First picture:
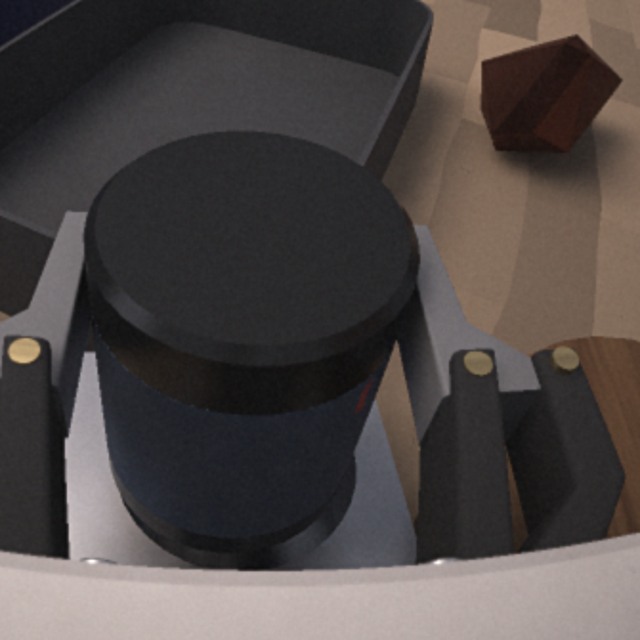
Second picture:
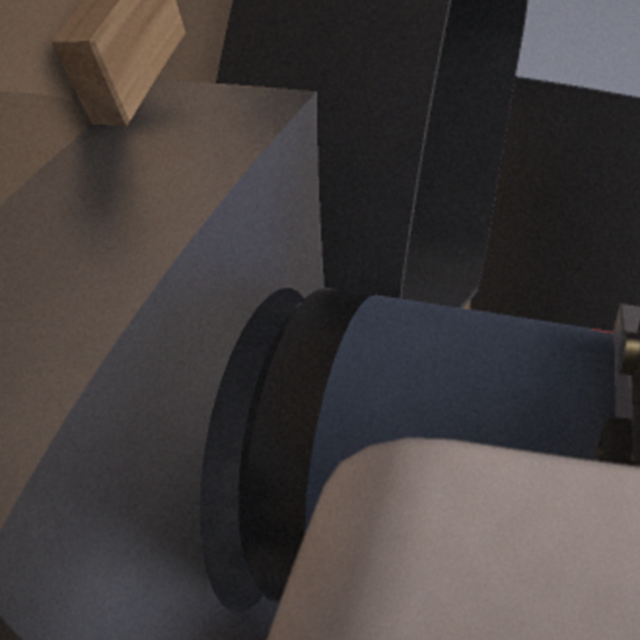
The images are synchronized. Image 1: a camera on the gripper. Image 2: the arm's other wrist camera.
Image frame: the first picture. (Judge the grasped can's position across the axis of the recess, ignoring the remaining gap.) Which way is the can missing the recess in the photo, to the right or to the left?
It's missing it to the left.
